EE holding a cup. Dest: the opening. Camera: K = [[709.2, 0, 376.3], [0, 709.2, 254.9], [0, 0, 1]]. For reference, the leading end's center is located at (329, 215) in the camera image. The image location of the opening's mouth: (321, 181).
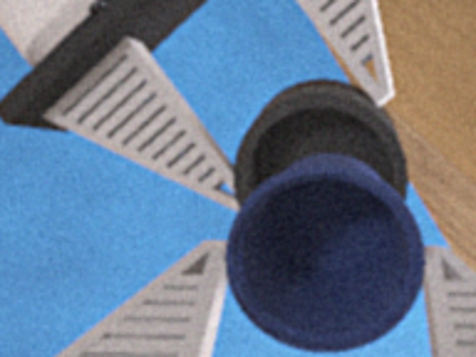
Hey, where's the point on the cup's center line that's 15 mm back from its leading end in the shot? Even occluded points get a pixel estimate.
(327, 241)

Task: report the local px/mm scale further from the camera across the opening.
4.6

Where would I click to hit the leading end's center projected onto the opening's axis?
(318, 200)

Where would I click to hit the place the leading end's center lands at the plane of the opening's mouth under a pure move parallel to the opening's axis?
(331, 196)

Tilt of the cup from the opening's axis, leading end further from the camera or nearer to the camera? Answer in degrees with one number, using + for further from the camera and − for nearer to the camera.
0

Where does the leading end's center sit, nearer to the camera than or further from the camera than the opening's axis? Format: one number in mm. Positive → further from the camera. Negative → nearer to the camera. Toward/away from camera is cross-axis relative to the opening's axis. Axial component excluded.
2.9

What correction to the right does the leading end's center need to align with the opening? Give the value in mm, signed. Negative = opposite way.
-2.4

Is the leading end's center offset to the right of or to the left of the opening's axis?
Right
